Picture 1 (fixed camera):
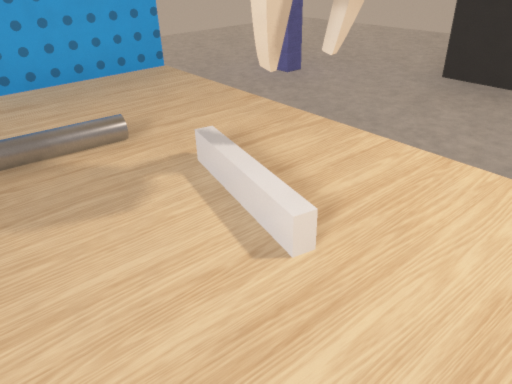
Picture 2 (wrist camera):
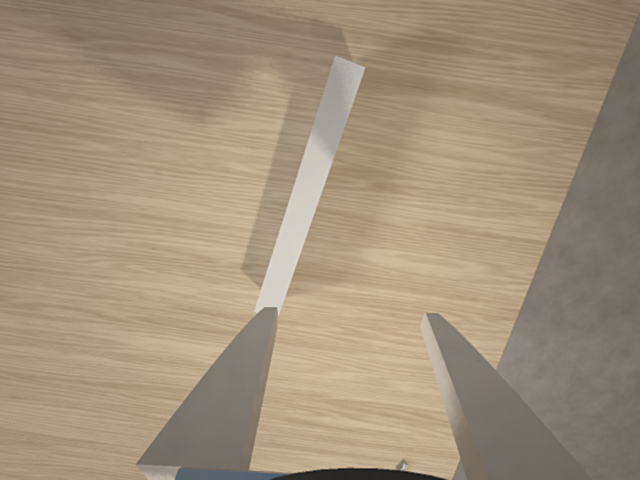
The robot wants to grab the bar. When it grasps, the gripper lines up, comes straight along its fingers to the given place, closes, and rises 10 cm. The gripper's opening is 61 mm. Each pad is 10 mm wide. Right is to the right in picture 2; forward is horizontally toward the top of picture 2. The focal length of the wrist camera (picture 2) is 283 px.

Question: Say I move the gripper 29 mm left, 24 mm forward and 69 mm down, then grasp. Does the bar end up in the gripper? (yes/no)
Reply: no

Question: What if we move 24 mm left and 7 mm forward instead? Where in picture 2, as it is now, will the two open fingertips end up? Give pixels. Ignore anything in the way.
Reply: [220, 298] and [365, 303]

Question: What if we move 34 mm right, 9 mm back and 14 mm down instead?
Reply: [354, 315] and [483, 320]
